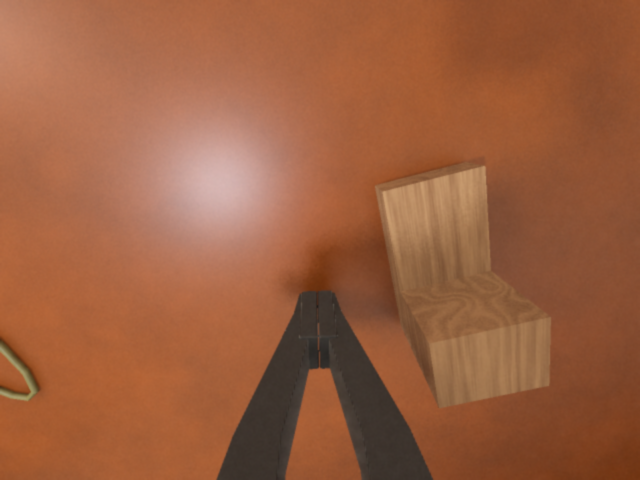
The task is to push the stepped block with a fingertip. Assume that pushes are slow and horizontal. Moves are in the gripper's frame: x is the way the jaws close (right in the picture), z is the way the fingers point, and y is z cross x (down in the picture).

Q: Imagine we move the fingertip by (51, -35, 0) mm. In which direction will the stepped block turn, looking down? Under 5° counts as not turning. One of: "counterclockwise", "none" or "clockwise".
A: clockwise

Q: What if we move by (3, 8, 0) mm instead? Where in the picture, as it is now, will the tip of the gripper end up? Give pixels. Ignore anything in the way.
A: (323, 318)

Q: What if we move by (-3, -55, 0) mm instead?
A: (307, 198)
